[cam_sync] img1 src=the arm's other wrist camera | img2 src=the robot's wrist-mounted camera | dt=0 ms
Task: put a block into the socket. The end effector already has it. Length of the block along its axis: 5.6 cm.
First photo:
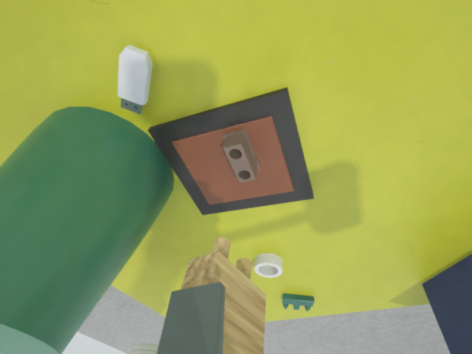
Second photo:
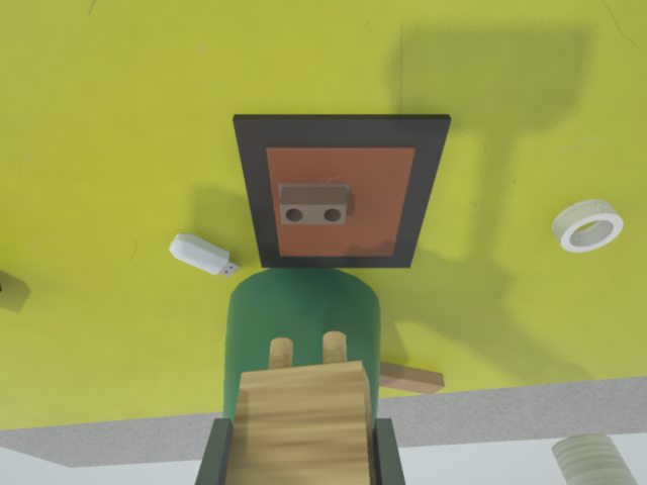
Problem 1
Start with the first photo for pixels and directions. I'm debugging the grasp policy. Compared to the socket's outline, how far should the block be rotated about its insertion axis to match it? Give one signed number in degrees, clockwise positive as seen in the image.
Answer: 14°

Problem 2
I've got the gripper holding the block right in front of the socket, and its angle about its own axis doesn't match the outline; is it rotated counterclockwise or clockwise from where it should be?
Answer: It's rotated 14° counterclockwise from where it should be.

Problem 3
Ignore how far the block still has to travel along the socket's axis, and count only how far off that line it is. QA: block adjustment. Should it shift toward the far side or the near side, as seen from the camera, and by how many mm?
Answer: Far side, 3 mm

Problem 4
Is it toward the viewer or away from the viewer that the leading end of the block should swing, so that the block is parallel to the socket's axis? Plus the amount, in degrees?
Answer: 0 deg

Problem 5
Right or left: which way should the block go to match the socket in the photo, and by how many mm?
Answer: Left, 5 mm

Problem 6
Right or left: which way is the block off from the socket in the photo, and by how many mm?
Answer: Right, 5 mm

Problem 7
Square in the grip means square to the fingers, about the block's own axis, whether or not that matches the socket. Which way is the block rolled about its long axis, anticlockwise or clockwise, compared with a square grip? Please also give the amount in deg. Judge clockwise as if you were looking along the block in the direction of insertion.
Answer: Anticlockwise, 14 deg

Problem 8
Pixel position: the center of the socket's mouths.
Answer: x=240, y=164

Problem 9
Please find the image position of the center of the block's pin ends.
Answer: x=233, y=251

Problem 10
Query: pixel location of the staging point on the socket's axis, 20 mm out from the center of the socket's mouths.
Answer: x=236, y=184

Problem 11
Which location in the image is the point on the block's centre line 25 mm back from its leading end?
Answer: x=225, y=304

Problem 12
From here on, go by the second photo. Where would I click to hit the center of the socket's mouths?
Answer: x=313, y=215

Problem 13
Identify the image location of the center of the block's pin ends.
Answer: x=308, y=338

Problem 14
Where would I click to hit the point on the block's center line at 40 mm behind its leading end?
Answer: x=302, y=473

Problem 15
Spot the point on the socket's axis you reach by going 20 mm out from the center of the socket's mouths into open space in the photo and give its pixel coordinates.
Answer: x=312, y=245

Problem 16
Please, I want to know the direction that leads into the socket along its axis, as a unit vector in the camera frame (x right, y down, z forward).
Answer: [0.00, -0.73, 0.68]

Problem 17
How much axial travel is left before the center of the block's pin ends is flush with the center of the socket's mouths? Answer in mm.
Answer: 69 mm

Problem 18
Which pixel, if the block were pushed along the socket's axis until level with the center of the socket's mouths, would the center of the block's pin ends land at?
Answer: x=312, y=206

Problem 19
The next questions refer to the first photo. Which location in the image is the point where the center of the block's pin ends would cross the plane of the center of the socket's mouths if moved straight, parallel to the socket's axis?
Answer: x=247, y=162

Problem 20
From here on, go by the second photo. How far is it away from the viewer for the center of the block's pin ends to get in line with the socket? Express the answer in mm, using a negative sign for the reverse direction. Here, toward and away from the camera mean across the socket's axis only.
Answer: 6

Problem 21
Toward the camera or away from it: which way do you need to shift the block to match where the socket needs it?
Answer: Away
